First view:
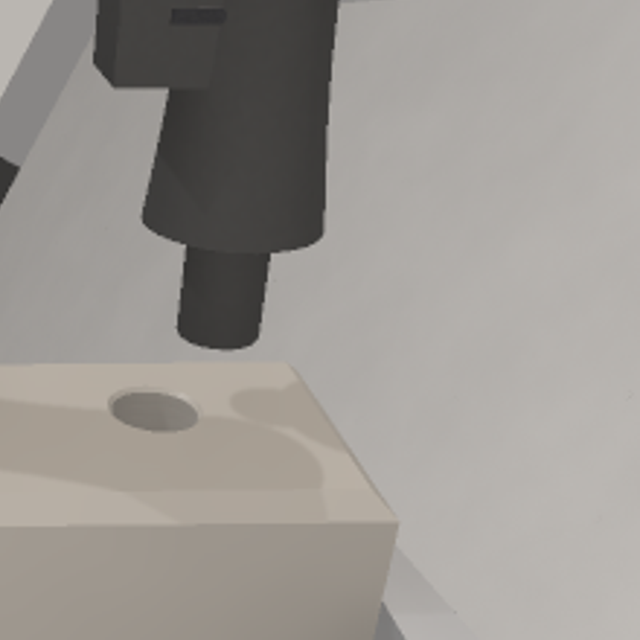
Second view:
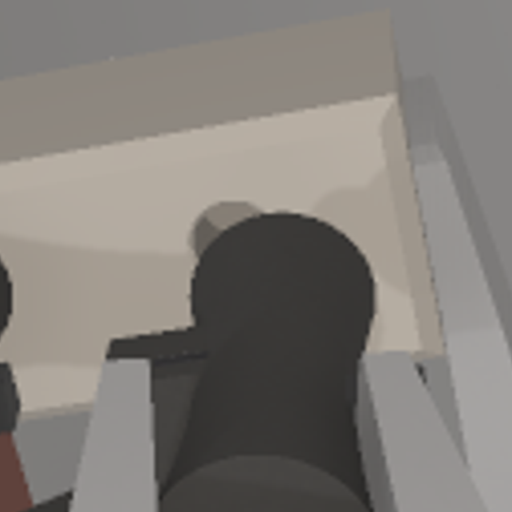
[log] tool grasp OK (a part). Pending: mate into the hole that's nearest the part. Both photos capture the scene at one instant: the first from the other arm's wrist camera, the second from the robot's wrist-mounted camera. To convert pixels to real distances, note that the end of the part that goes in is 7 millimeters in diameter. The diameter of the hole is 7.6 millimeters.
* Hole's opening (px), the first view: (155, 408)
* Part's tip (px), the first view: (217, 334)
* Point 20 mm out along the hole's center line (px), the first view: (181, 197)
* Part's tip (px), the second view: (286, 250)
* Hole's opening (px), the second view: (234, 243)
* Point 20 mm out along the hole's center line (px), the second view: (224, 346)
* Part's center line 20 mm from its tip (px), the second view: (278, 348)
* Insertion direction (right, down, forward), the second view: [0.10, -0.41, 0.91]
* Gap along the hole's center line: 6.6 mm
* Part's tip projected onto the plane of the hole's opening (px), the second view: (287, 219)
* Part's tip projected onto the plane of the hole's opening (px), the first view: (207, 399)

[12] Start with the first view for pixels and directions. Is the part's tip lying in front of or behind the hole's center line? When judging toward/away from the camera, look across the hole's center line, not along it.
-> Behind

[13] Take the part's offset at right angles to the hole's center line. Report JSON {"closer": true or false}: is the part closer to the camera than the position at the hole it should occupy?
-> {"closer": false}

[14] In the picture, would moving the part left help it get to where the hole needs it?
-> Yes

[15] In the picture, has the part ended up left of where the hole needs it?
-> No

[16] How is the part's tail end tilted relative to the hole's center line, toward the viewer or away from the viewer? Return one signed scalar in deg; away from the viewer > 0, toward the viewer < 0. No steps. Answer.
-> 3

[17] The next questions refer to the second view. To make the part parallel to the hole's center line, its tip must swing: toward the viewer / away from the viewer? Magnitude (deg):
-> 3° toward

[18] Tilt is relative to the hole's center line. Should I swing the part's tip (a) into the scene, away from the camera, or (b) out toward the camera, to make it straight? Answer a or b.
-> b
